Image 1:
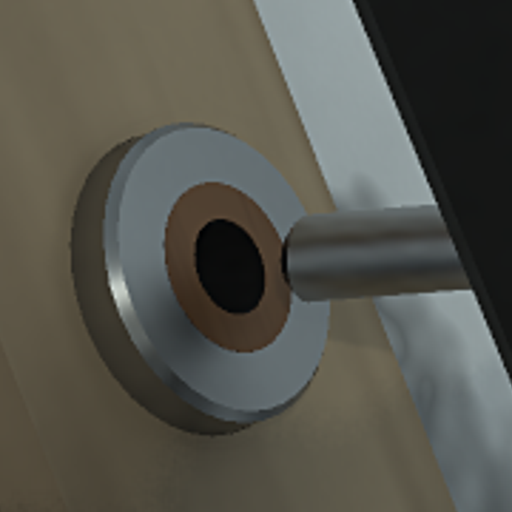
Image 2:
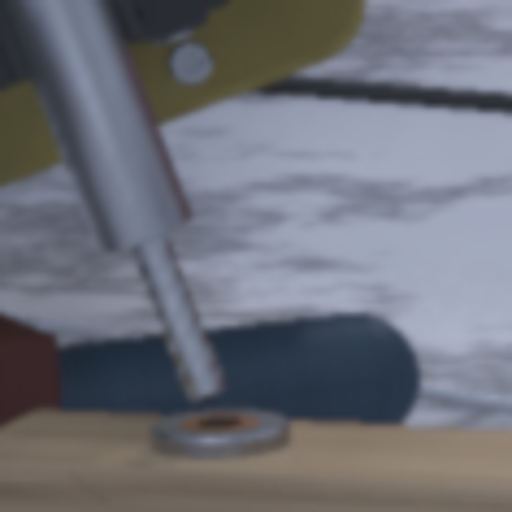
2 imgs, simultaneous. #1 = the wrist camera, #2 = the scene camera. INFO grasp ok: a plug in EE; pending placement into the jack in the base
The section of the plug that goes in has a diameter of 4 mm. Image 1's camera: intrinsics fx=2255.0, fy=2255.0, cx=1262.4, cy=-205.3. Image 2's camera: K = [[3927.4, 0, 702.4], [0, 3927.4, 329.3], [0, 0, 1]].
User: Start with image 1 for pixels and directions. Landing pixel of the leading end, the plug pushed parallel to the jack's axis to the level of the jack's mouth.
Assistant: (243, 280)
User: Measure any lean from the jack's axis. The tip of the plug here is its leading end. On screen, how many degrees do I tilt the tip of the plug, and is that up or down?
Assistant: 16.9°, down
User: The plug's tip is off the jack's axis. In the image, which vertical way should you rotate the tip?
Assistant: Down
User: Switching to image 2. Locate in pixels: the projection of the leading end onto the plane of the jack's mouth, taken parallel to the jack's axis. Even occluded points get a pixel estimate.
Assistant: (210, 424)
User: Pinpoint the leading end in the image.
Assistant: (209, 396)
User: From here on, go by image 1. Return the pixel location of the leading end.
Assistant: (295, 259)
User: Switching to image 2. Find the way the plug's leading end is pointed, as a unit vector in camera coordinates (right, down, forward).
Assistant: [0.33, 0.92, 0.22]
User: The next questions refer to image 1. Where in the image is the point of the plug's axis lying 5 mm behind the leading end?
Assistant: (400, 250)
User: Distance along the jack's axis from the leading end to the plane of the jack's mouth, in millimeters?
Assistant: 3 mm
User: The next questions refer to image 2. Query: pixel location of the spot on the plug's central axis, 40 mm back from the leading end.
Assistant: (66, 29)
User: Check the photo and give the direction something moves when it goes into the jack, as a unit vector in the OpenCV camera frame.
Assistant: [0.01, 0.98, 0.19]
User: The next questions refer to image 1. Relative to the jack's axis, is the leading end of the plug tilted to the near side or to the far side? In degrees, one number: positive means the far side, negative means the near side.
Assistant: -7.7
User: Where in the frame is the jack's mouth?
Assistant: (229, 266)
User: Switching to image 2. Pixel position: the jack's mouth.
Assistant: (219, 423)
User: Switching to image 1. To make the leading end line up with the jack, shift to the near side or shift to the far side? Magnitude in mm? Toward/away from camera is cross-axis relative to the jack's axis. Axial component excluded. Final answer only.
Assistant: Near side, 1 mm
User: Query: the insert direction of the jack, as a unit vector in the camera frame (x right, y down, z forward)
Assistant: [-0.91, 0.37, 0.17]
